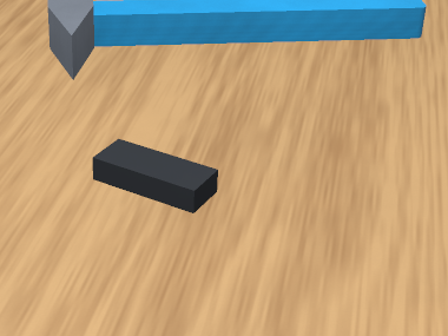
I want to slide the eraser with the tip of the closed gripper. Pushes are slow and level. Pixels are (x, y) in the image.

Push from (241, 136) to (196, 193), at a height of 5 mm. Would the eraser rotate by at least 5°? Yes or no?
Yes
